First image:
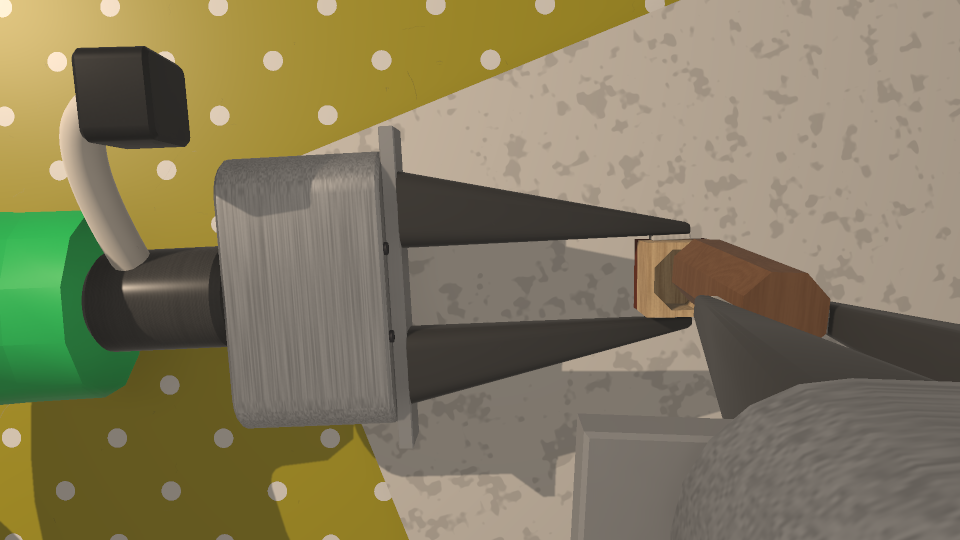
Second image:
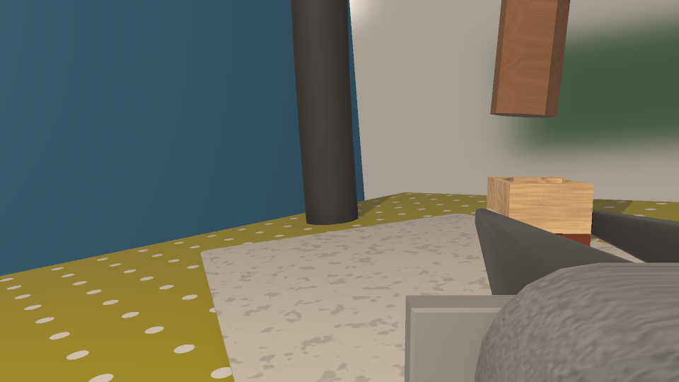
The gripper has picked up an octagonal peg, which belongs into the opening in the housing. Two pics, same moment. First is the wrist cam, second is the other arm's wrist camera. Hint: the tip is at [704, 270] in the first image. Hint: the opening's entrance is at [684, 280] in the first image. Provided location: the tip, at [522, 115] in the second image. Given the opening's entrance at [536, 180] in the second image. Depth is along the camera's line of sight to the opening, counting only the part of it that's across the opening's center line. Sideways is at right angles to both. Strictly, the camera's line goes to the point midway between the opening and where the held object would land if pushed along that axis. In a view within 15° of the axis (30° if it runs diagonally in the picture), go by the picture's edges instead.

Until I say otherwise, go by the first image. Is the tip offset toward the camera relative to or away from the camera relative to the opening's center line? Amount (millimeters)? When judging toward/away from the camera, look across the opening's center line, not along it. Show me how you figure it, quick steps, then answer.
The first image: tip at [704, 270], opening at [684, 280]
The second image: tip at [522, 115], opening at [536, 180]
Let g be the gap along the axis, d the offset away from the first image's camera, and s the offset downward in the first image
s ≈ -5.6 mm
In the first image it looks 4.3 mm out along the axis: 0.3 g + 0.95 d + 0.03 s = 4.3
In the second image it looks 23.3 mm out along the axis: 1.0 g + 0.09 d = 23.3
Solving: g = 23.5 mm, d = -2.7 mm
=> toward, 2.7 mm
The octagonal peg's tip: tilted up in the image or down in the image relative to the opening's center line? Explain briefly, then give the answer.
Tip at [704, 270]
50 mm back along its center line: [763, 302]
If it were straight, that would be at [763, 290]
The difference has a component of 11.4 px down in the image
At about 3.81 px/mm, that's 11.4 / 3.81 = 3.0 mm
Its tail end leans asin(3.0 / 50) = 3° that way, so its tip points up in the image
=> up
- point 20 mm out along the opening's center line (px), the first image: [701, 287]
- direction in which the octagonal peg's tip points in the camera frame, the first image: [0.02, -0.17, 0.98]
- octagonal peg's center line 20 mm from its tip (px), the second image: [528, 59]
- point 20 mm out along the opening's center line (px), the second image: [539, 125]
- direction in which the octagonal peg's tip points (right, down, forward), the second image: [-0.06, 0.99, 0.12]
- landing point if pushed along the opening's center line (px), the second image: [519, 180]
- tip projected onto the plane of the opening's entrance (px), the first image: [684, 263]
